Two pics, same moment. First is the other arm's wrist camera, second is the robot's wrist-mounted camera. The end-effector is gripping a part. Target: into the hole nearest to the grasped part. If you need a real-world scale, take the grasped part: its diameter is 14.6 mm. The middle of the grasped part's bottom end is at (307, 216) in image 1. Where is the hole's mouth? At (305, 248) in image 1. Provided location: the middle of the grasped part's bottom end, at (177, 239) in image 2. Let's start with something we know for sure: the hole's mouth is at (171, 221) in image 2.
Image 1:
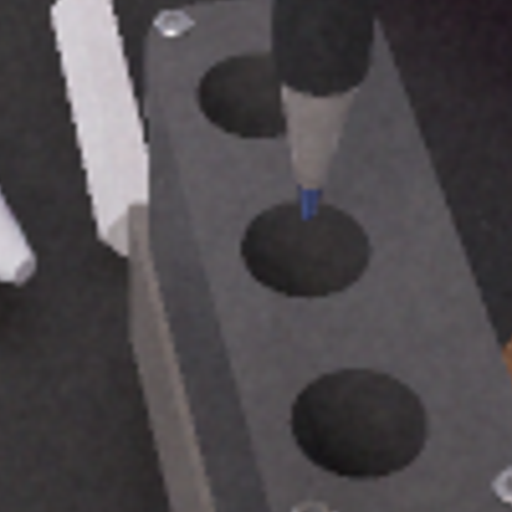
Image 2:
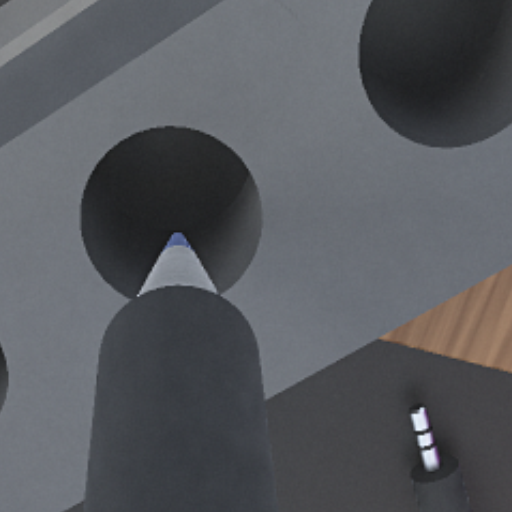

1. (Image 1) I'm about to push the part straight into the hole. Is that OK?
Yes. It's lined up and straight, so push it straight in.
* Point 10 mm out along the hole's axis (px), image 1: (308, 206)
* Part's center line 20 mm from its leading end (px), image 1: (314, 126)
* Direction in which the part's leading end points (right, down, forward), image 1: [0.00, 0.61, 0.79]
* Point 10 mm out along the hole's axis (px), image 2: (170, 252)
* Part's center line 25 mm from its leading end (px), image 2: (178, 328)
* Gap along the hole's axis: 6.6 mm
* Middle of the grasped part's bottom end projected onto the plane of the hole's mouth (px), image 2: (178, 219)
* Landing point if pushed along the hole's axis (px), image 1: (305, 244)
